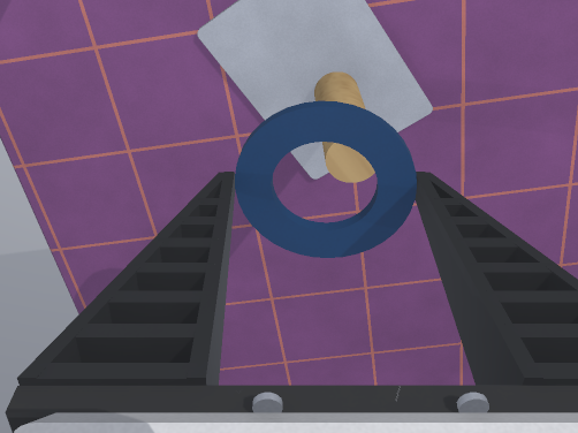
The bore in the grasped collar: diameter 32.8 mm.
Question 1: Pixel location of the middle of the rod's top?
(353, 159)
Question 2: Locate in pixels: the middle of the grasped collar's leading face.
(324, 180)
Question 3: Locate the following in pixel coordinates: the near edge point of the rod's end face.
(348, 135)
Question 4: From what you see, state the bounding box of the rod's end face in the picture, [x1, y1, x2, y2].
[325, 134, 381, 182]
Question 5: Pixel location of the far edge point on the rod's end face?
(357, 182)
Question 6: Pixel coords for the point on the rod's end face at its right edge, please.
(381, 153)
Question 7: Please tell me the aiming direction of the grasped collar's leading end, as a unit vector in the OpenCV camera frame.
[0.10, -0.47, 0.88]
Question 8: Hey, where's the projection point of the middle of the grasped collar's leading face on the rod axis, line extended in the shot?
(365, 207)
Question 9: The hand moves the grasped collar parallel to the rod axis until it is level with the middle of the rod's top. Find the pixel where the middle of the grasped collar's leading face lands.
(317, 135)
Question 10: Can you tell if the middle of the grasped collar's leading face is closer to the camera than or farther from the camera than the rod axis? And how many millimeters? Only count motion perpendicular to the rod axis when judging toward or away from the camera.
closer, 13.2 mm
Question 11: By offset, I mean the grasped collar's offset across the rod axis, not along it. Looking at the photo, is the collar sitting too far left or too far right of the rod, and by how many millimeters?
Too far left, 11.1 mm
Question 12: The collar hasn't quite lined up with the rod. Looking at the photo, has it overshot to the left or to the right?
It has overshot to the left.
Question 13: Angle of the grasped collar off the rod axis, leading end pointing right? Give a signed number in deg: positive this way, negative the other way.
6
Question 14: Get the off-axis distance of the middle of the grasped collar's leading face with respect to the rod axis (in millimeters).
17.3 mm
